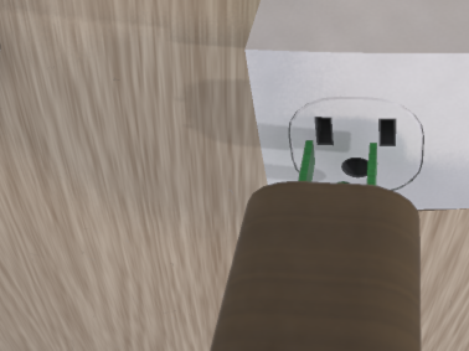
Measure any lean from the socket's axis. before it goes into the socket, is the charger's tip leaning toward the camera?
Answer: no
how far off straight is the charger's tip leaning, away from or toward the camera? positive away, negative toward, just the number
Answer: +2°
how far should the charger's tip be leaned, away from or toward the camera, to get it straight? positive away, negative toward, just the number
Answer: -2°
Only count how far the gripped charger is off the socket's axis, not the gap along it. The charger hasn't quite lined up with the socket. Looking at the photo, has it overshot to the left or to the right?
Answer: It has overshot to the left.
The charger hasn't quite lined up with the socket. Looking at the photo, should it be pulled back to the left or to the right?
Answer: It should be pulled back to the right.
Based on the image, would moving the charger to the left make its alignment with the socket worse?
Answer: Yes
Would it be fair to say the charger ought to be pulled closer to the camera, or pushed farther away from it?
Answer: pulled
